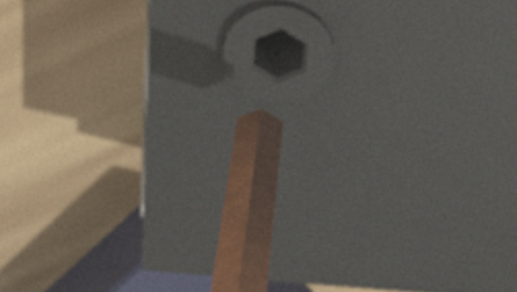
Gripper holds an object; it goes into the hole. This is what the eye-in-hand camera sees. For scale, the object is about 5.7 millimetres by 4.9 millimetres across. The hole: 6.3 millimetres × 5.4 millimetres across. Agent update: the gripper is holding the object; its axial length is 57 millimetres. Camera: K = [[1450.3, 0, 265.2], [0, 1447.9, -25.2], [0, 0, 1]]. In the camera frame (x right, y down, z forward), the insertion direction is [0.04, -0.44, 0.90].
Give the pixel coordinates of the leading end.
(259, 129)
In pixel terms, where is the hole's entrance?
(278, 55)
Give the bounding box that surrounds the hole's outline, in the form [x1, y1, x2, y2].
[253, 32, 304, 78]
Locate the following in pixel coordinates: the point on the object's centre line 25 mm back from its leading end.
(240, 277)
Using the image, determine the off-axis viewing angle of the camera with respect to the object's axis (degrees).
33 degrees
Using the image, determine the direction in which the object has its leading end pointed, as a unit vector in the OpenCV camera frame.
[0.07, -0.45, 0.89]
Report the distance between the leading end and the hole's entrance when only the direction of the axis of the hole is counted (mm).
7.8 mm
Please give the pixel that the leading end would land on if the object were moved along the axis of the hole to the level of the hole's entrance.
(262, 91)
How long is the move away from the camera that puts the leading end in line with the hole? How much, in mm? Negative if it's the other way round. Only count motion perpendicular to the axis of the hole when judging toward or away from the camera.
-4.8
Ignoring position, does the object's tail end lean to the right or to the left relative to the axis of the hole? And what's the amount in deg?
left, 1 degree
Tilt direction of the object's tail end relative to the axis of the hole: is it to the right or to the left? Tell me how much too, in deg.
left, 1 degree
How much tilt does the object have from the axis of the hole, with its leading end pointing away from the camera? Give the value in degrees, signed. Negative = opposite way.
-1
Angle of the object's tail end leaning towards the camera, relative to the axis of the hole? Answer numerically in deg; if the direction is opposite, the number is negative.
-1
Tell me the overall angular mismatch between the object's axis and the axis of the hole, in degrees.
1 degree
